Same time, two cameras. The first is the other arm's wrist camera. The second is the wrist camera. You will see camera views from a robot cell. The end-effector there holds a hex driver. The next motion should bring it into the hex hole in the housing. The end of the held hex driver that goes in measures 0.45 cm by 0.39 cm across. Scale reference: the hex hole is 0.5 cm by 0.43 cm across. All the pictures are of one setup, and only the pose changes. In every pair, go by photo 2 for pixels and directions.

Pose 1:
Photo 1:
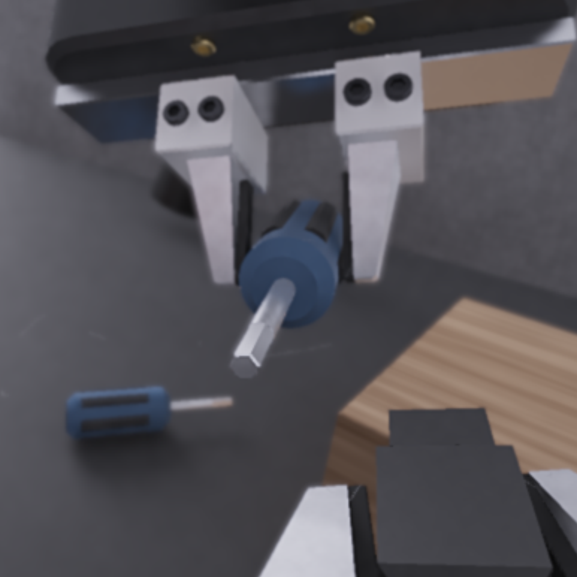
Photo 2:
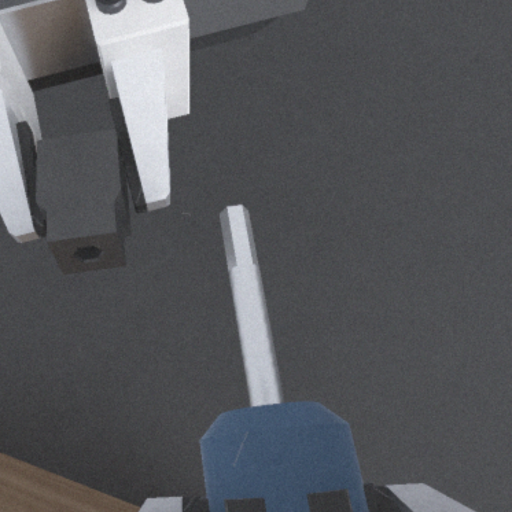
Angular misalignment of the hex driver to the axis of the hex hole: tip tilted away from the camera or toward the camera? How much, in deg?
toward, 8 deg
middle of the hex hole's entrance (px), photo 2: (88, 254)
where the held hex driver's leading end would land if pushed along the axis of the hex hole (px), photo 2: (230, 195)

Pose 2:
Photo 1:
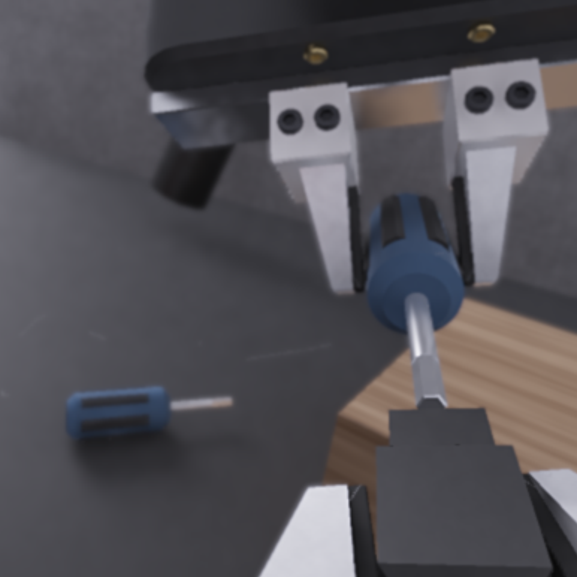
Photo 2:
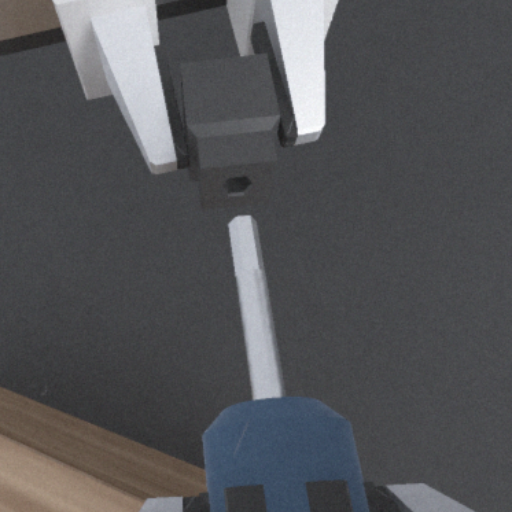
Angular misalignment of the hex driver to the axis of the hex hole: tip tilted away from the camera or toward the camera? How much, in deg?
0 deg
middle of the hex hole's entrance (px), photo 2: (236, 186)
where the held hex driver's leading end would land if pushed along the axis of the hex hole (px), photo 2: (236, 186)

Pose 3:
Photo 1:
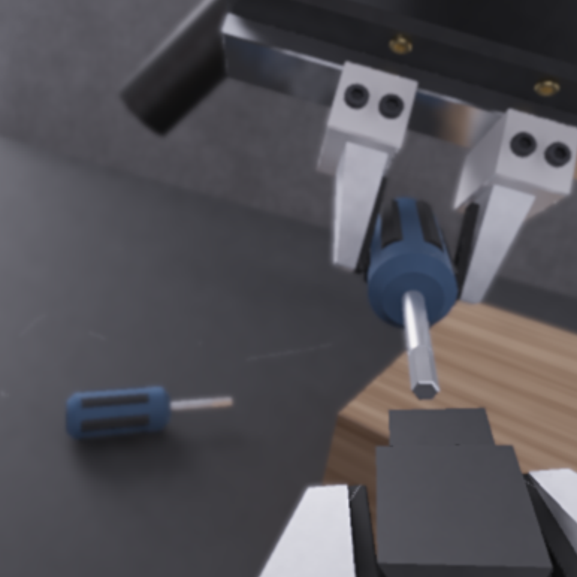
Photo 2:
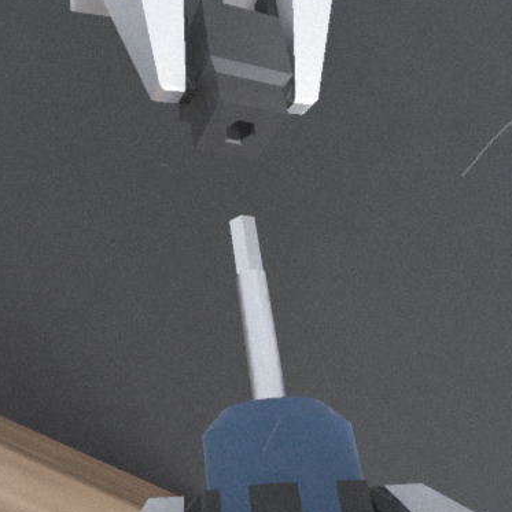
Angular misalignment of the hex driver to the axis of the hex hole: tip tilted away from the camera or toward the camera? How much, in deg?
0 deg
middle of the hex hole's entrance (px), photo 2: (239, 132)
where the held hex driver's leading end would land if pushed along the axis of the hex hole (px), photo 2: (230, 148)

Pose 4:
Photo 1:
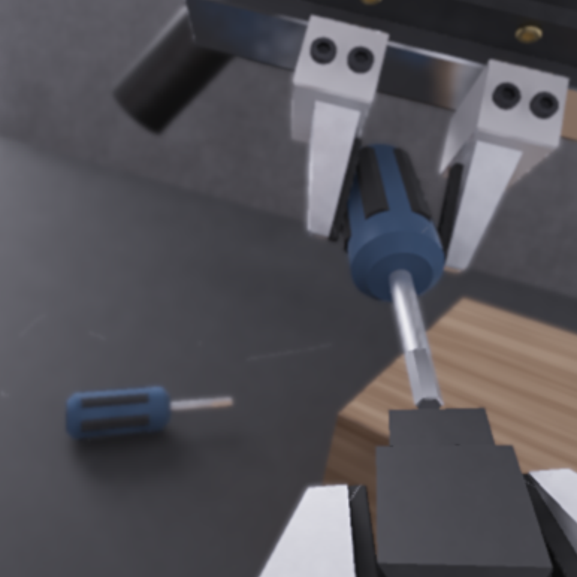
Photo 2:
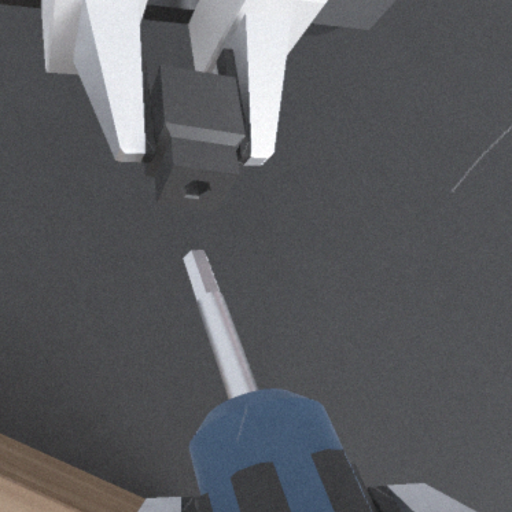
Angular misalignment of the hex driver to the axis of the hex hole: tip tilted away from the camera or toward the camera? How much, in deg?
away, 12 deg
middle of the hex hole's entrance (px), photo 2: (196, 190)
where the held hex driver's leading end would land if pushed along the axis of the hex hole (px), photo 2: (189, 202)

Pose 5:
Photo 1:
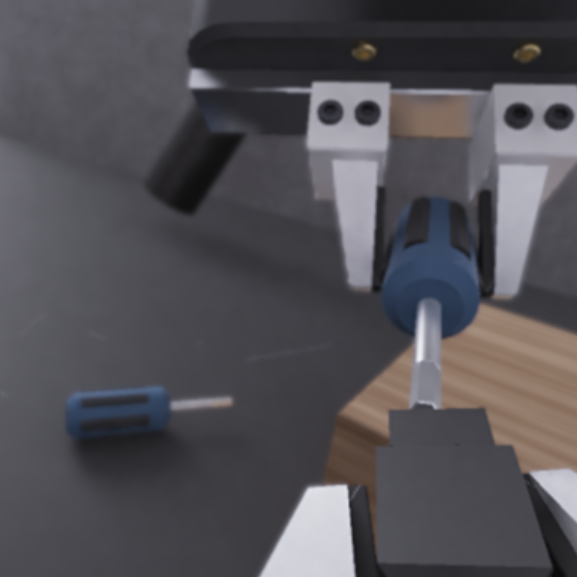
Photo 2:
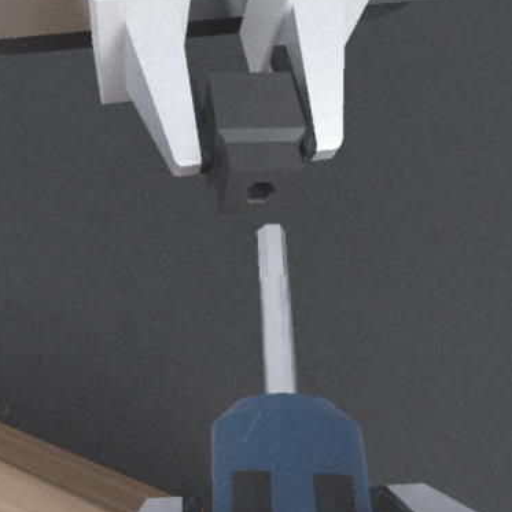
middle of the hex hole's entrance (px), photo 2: (259, 193)
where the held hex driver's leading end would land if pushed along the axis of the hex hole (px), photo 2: (264, 197)

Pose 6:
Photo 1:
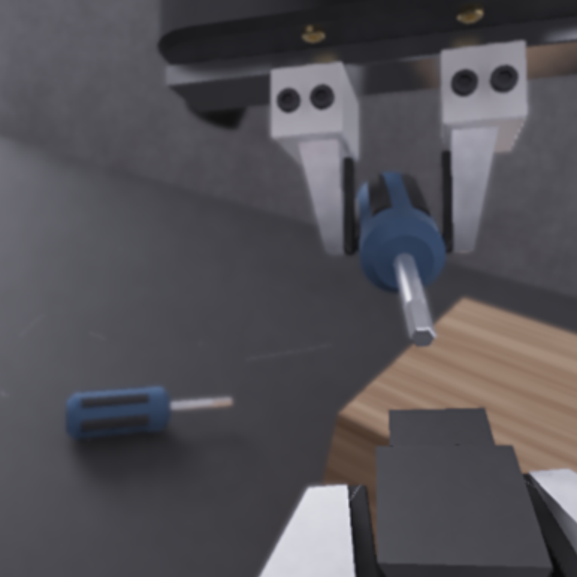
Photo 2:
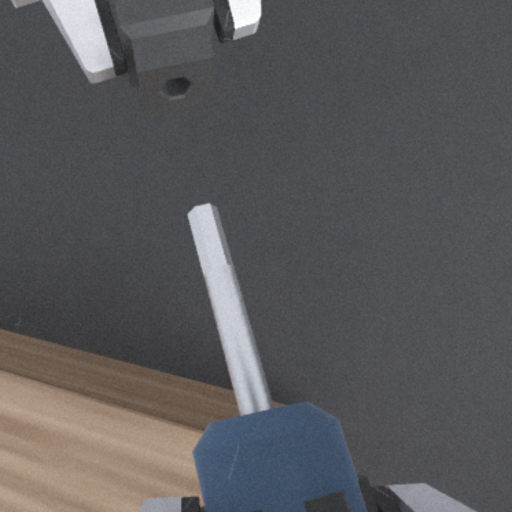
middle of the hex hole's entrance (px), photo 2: (176, 89)
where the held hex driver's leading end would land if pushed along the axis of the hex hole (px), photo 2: (175, 84)
